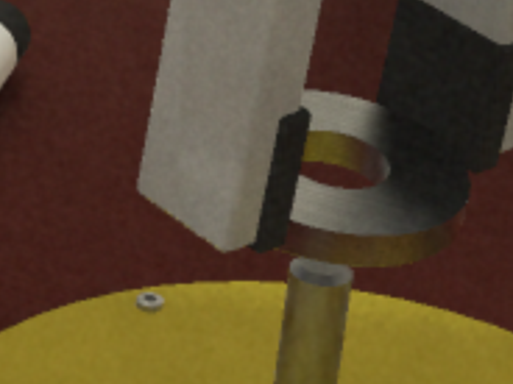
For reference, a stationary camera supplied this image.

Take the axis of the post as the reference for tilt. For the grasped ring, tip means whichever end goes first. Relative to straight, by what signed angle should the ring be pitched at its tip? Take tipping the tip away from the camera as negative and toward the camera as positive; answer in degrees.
+4°

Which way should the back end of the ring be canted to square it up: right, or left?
It should be canted left.

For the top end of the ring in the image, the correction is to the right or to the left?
left

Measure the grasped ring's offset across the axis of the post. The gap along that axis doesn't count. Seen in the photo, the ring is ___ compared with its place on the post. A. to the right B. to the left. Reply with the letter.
B

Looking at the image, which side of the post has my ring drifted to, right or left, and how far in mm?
Left, 0.8 mm

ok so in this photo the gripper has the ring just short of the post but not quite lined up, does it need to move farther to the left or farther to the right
farther to the right
